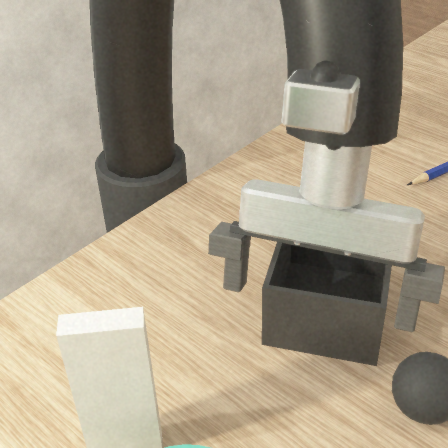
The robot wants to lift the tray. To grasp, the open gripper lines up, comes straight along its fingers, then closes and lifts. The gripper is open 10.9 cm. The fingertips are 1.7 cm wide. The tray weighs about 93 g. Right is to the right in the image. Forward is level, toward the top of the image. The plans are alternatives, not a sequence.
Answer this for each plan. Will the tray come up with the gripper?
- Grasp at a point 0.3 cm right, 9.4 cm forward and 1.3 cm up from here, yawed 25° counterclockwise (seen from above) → No
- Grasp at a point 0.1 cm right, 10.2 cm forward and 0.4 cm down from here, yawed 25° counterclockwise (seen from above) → No
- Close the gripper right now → Yes
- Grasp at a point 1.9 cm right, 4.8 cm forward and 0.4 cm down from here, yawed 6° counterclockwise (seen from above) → Yes
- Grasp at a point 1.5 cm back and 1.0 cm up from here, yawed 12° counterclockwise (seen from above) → No
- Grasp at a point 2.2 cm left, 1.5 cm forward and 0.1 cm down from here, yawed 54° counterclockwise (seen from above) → Yes
